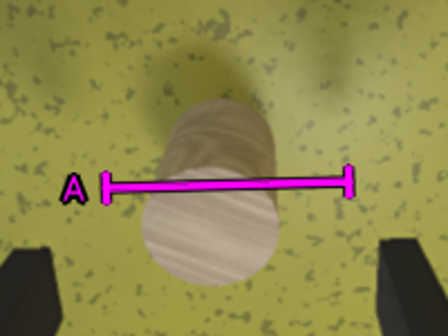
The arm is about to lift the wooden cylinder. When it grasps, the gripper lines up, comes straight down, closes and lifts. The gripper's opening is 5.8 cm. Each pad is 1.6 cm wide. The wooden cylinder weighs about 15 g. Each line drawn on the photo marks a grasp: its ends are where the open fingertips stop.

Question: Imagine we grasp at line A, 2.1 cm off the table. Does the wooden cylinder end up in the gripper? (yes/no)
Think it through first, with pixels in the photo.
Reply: Open fingertips: (106, 188) and (348, 181)
Way in: clear.
The fingers overlap it by 1.8 cm from their tips.
Width at the pads: 2.8 cm
Once gripped, the pads press on it head-on.
Weight: about 15 g
Center of mass: (217, 183), 0.0 cm horizontally from the middle of where it's gripped
The pads can hold that.
Answer: yes
